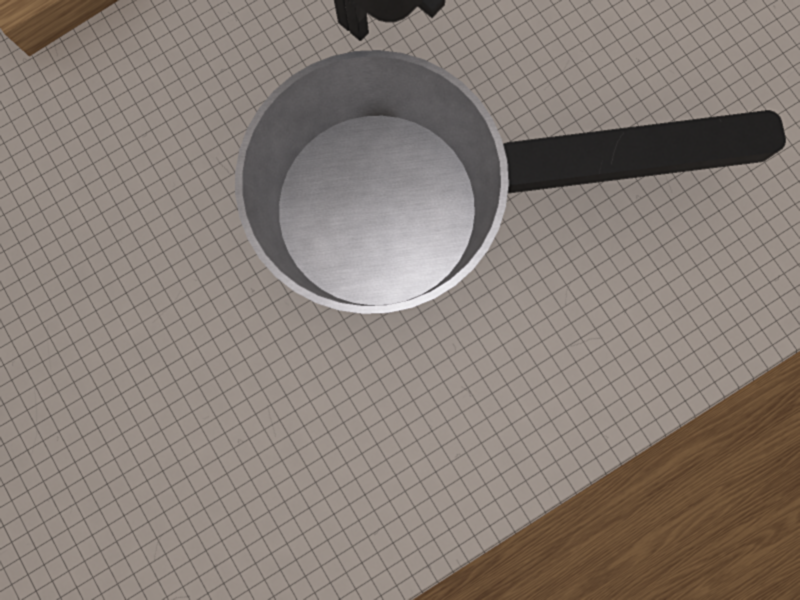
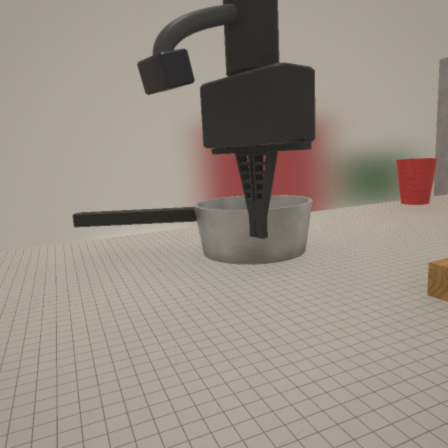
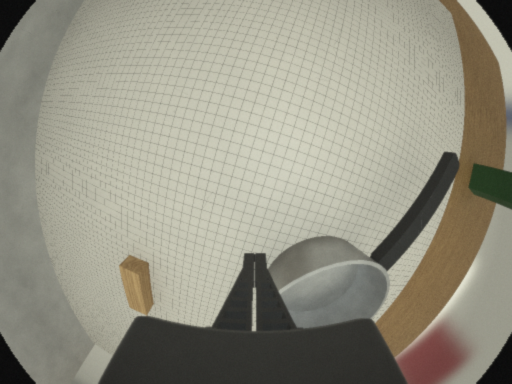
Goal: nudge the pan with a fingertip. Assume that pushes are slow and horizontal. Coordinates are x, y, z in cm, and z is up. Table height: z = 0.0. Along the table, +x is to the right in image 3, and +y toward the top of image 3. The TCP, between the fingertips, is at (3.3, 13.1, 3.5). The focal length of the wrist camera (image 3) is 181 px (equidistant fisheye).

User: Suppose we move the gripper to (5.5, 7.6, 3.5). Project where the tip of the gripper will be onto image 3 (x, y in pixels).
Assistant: (278, 301)

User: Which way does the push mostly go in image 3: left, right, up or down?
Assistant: down

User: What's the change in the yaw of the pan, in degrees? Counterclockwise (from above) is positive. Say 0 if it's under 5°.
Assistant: 22
